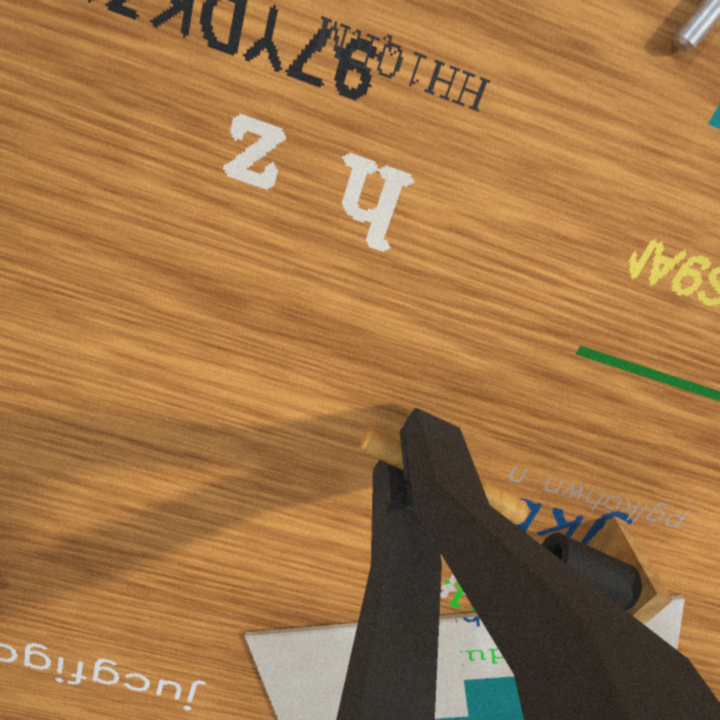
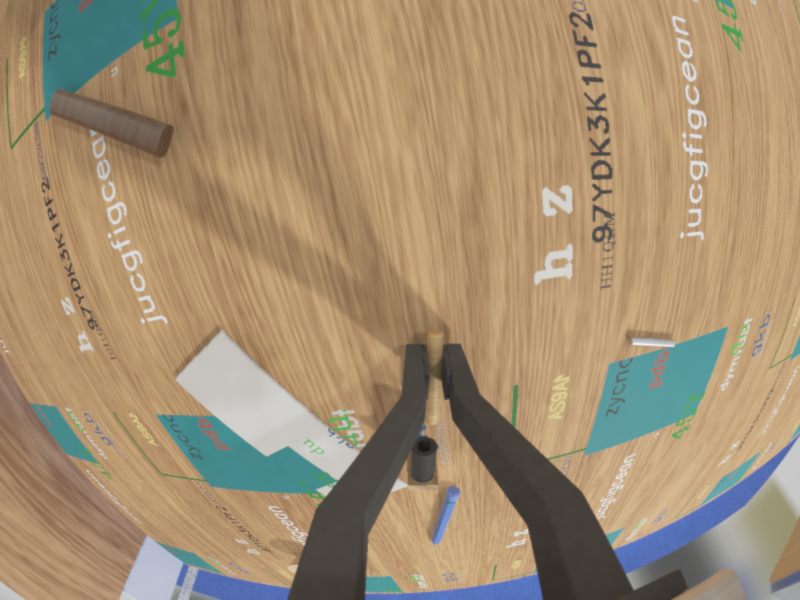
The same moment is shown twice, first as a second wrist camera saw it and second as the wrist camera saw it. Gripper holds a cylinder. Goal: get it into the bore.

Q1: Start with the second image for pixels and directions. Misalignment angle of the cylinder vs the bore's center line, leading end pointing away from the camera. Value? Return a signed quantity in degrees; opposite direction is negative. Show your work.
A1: If it were straight, the cylinder would be seen about 44° from end-on
It's seen about 47° from end-on
Its back end leans 47 - 44 = 3° further from the camera, so its leading end points nearer to the camera
Answer: -3
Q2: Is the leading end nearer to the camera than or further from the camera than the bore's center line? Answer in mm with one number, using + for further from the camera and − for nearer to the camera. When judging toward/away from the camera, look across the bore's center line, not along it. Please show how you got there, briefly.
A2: The second image: leading end at (431, 421), bore at (424, 446)
The first image: leading end at (522, 513), bore at (552, 555)
Let g be the gap along the axis, d the offset away from the second image's camera, and s the offset to the right in the second image
s ≈ 2.3 mm
In the second image it looks 10.4 mm out along the axis: 0.64 g + 0.77 d - 0.01 s = 10.4
In the first image it looks -6.0 mm across the axis (down is positive): -0.68 d - 0.74 s = -6.0
Solving: g = 8.7 mm, d = 6.3 mm
Answer: 6.3
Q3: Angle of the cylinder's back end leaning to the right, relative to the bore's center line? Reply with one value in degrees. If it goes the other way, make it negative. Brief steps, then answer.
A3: Leading end at (431, 421)
30 mm back along its center line: (434, 360)
If it were straight, that would be at (436, 363)
The difference has a component of 1.7 px to the left
At about 2.79 px/mm, that's 1.7 / 2.79 = 0.6 mm
Its back end leans asin(0.6 / 30) = 1° that way, so its leading end points to the right
Answer: -1
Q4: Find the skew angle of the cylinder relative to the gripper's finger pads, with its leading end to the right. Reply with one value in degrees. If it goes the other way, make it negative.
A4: 1
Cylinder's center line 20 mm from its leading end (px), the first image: (447, 477)
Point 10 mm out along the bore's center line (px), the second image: (425, 430)
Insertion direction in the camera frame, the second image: [0.01, 0.90, 0.43]
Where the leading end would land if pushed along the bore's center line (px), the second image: (430, 435)
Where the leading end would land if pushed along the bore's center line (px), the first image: (552, 527)
